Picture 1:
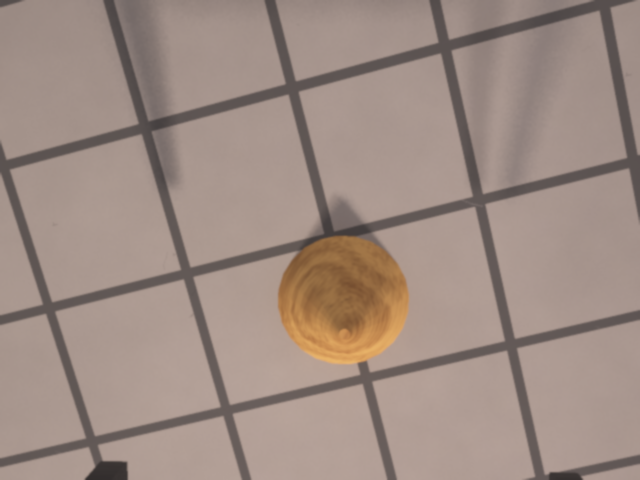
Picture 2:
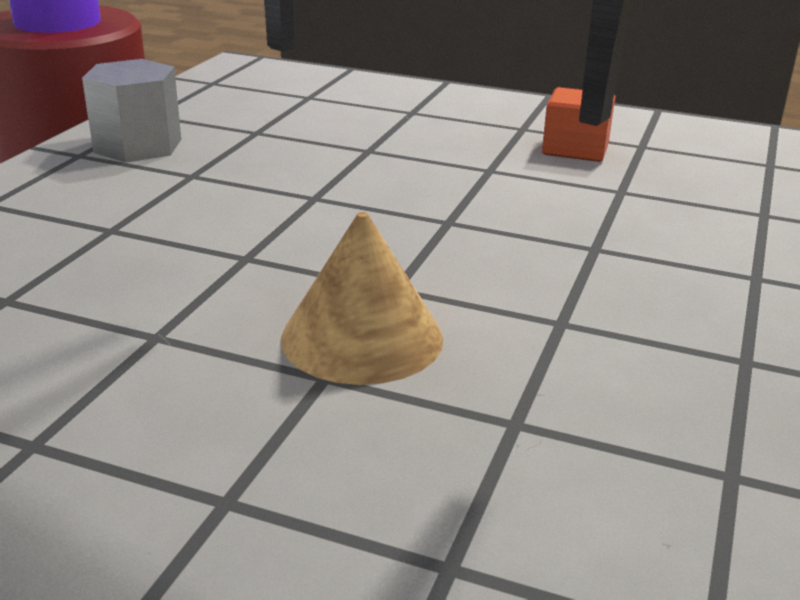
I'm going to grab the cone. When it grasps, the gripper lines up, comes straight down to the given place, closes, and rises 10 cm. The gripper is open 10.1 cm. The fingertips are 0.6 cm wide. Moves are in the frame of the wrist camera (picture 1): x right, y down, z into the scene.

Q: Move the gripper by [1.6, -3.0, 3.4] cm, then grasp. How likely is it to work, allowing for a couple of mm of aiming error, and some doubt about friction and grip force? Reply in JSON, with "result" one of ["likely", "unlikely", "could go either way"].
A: {"result": "could go either way"}
